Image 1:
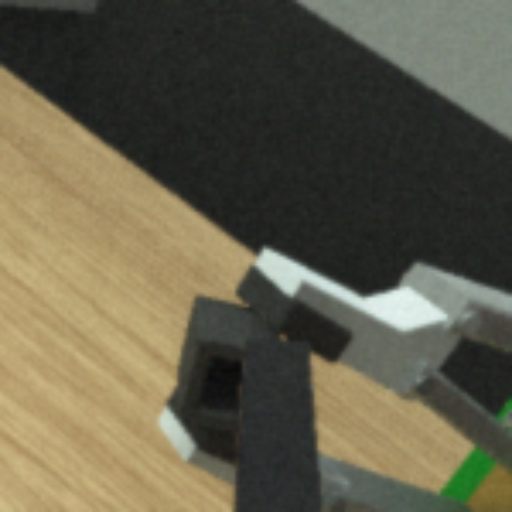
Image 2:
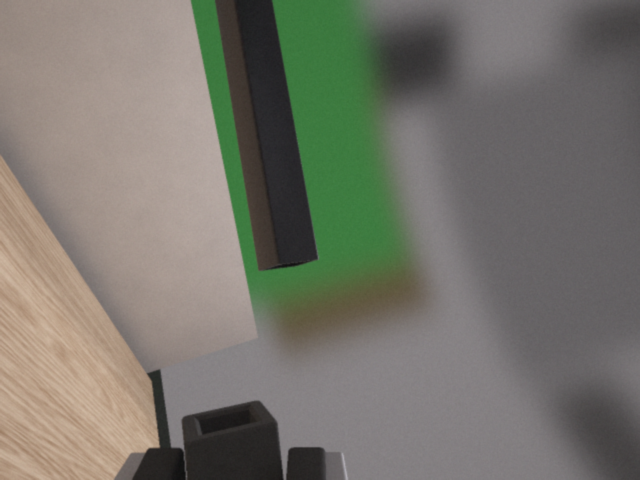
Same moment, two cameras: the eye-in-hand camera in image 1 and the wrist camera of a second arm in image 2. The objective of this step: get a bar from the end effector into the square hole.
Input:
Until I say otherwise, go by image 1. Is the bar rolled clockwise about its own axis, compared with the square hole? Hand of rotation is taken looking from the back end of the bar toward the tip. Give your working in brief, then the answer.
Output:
Across its tip, its midline runs from (243, 370) to (308, 372)
Matched to the square hole, that would run from (244, 363) to (307, 379)
So it's rolled about 14° anticlockwise
=> no
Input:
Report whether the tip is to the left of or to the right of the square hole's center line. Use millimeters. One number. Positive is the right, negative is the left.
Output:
7.8
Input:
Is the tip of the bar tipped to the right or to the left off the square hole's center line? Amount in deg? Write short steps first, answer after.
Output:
Tip at (276, 371)
30 mm back along its center line: (276, 462)
If it were straight, that would be at (298, 460)
The difference has a component of 22.3 px to the left
At about 7.74 px/mm, that's 22.3 / 7.74 = 2.9 mm
Its back end leans asin(2.9 / 30) = 6° that way, so its tip points to the right
=> right, 6 deg
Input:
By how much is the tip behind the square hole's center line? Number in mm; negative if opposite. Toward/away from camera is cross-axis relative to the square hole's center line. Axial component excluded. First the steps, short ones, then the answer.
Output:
Image 1: tip at (276, 371), square hole at (232, 389)
Image 2: tip at (288, 265), square hole at (227, 418)
Let g be the gap along the axis, d the offset away from image 1's camera, and s the offset to the right in image 1
s ≈ 7.8 mm
In image 1 it looks -1.6 mm out along the axis: 0.39 g + 0.92 d - 0.05 s = -1.6
In image 2 it looks 27.8 mm out along the axis: 0.96 g - 0.15 d - 0.25 s = 27.8
Solving: g = 28.9 mm, d = -13.6 mm
=> -13.6
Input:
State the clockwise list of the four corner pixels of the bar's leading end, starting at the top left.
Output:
(244, 339), (310, 340), (306, 402), (243, 400)
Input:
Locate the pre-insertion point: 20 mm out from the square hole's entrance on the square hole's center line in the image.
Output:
(239, 435)
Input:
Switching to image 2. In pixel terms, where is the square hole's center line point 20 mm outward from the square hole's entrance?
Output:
(216, 318)
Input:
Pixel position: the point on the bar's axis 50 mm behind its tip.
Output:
(251, 49)
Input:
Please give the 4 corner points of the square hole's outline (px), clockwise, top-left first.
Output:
(198, 417), (248, 405), (258, 420), (202, 433)
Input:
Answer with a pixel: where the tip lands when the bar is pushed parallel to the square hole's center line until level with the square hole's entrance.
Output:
(303, 402)
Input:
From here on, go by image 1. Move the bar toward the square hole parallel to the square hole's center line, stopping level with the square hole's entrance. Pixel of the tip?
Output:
(260, 309)
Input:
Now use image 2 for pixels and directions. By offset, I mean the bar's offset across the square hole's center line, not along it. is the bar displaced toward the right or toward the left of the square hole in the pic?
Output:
toward the right
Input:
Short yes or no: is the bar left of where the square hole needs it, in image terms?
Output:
No
